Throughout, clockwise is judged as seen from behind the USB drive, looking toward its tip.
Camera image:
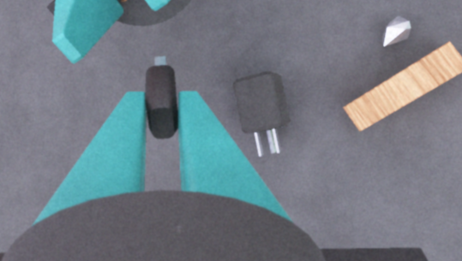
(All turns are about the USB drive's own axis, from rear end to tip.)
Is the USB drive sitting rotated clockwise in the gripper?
no
